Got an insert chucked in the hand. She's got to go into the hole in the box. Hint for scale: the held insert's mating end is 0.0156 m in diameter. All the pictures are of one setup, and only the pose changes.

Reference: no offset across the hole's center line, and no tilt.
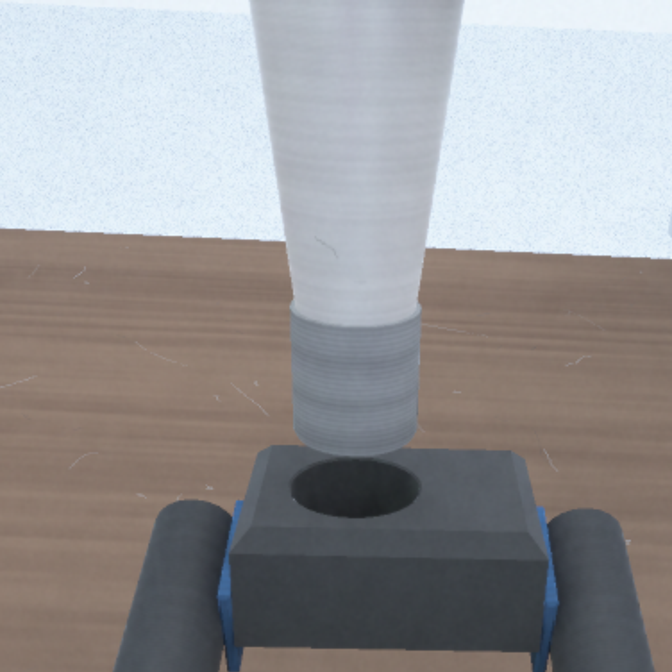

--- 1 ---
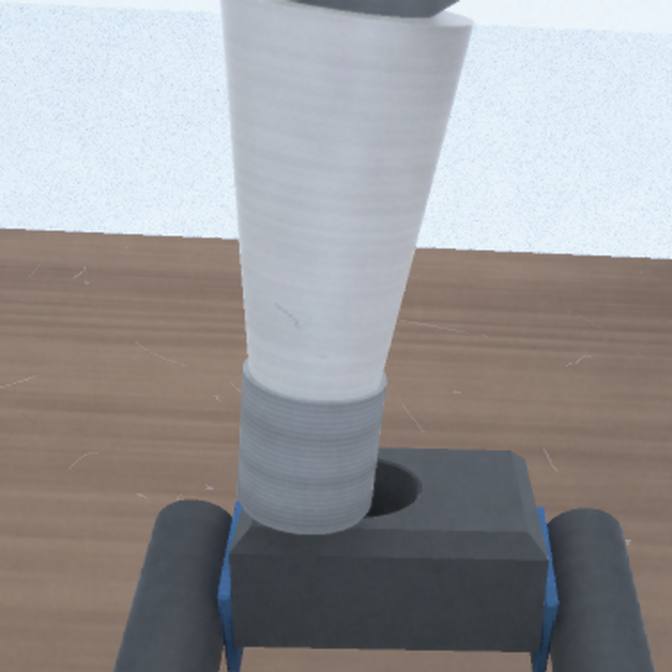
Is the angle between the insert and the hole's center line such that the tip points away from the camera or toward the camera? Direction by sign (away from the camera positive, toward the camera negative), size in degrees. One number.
2.4

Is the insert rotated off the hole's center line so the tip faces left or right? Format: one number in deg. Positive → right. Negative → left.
-5.6

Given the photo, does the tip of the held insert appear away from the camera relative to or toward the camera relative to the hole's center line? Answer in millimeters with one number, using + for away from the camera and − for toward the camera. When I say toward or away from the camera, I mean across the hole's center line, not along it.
-12.6
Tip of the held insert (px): (304, 500)
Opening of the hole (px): (355, 485)
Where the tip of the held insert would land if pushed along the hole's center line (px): (305, 534)

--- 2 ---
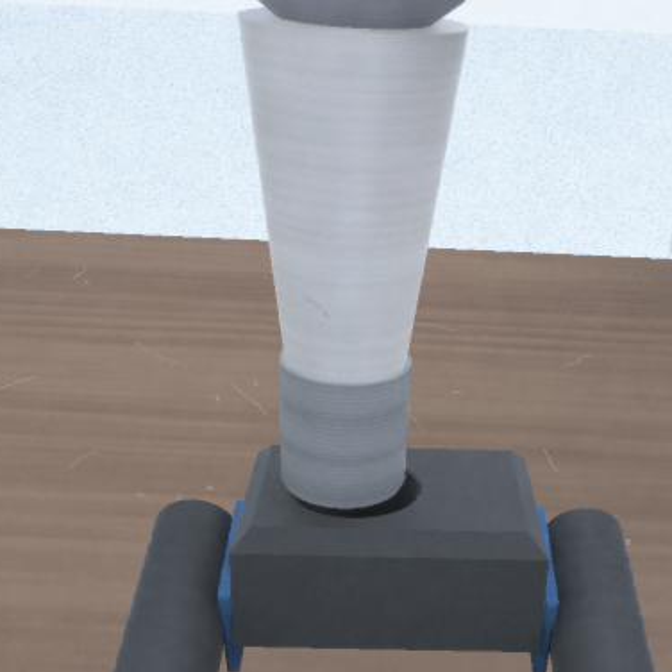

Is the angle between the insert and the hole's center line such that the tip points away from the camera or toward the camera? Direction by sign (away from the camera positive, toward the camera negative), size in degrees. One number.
2.3

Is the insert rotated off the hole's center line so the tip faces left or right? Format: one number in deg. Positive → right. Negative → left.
-1.4

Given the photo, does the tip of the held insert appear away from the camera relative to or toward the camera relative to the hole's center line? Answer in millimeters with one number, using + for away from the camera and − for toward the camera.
-2.9
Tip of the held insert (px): (342, 478)
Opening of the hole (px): (355, 485)
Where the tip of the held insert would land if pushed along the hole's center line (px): (342, 495)

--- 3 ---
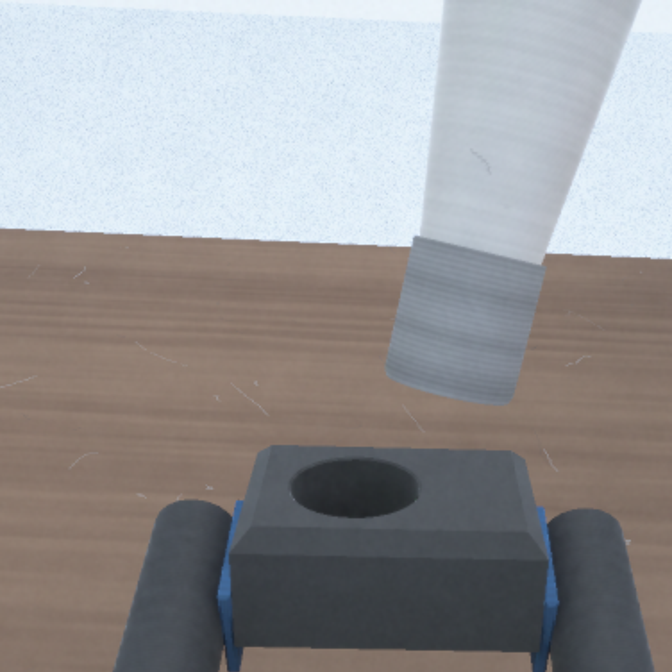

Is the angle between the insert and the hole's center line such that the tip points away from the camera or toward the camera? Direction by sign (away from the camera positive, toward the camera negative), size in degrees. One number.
-13.6

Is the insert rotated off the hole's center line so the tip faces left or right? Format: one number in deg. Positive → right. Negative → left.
-11.2

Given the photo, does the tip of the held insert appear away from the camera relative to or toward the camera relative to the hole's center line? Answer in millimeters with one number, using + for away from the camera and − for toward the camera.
-5.0
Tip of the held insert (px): (447, 388)
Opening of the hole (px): (355, 485)
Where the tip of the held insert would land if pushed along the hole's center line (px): (441, 506)

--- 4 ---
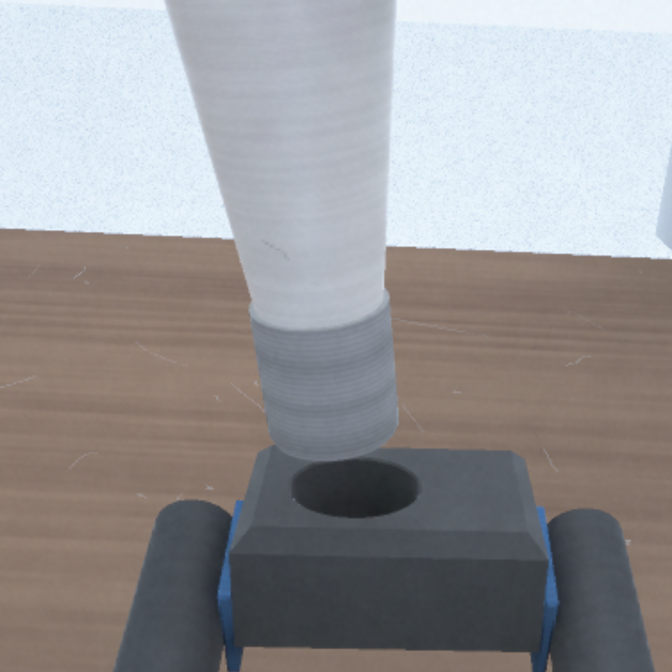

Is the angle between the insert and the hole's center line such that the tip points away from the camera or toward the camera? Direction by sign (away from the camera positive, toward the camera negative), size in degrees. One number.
5.1

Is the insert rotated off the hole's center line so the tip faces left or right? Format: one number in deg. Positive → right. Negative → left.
5.6

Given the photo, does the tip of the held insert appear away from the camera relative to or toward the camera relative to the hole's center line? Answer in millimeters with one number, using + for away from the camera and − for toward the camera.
-5.9
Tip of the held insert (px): (334, 429)
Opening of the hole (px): (355, 485)
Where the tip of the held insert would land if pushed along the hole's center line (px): (335, 507)

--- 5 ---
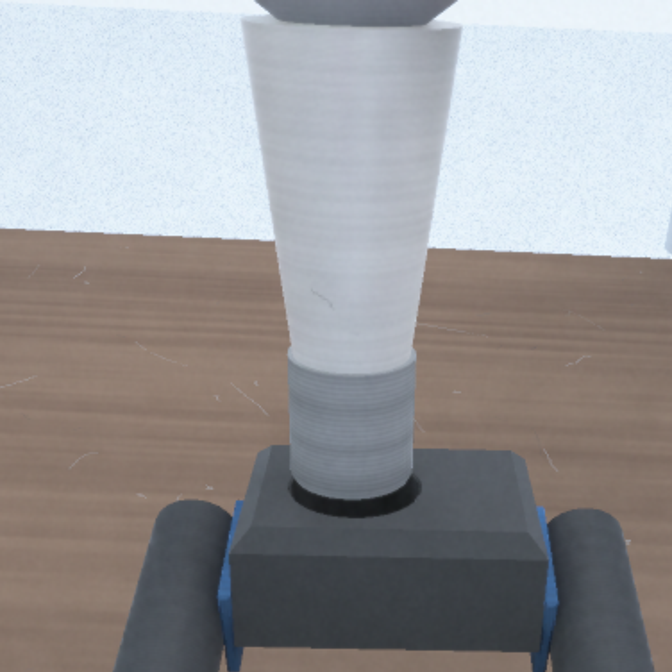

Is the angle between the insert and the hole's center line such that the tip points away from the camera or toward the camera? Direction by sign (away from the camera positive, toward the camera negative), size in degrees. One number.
0.0

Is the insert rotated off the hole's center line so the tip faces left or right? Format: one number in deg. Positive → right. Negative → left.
0.0

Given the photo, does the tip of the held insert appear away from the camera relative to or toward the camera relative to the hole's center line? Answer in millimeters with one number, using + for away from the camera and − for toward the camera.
-0.2
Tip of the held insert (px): (351, 472)
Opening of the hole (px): (355, 485)
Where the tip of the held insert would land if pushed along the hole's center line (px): (351, 486)

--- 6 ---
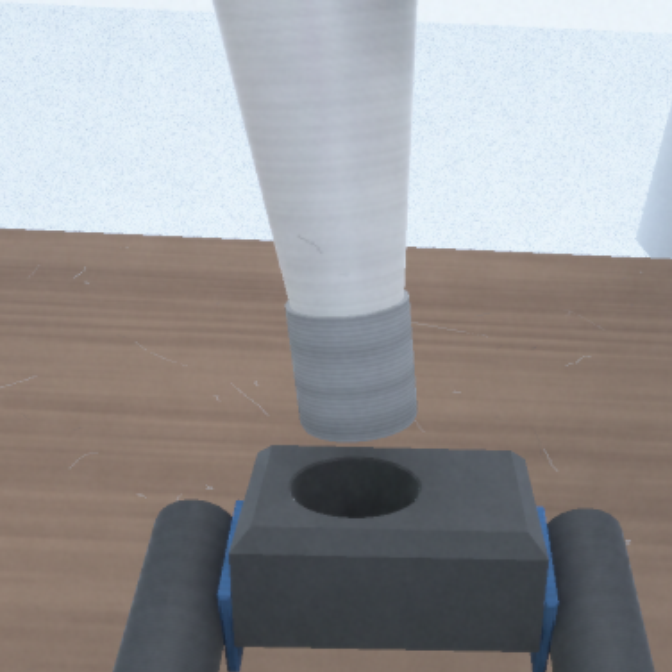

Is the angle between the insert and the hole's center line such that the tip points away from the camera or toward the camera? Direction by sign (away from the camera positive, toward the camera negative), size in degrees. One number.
-1.7

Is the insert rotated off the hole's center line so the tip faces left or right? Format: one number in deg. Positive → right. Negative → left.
5.7

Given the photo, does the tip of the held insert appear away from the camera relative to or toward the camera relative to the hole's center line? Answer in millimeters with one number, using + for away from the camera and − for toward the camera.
6.6
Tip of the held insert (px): (359, 419)
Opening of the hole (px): (355, 485)
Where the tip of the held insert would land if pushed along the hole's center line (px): (359, 463)

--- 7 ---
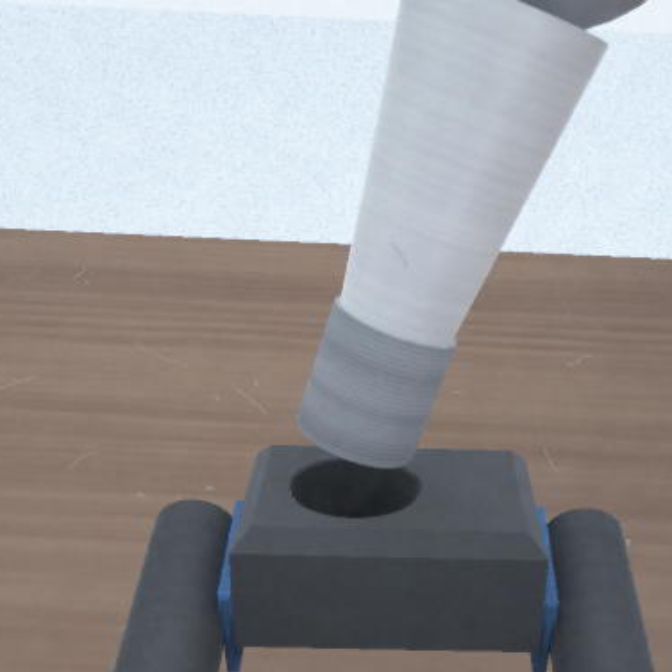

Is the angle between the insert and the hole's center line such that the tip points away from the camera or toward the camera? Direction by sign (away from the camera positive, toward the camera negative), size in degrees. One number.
-3.5

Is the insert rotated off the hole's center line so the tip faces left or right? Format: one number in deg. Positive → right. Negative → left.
-18.2

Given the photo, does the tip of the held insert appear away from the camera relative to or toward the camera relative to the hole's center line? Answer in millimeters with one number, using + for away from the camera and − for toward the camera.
0.0
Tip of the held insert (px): (354, 439)
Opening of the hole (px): (355, 485)
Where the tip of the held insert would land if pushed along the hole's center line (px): (354, 485)
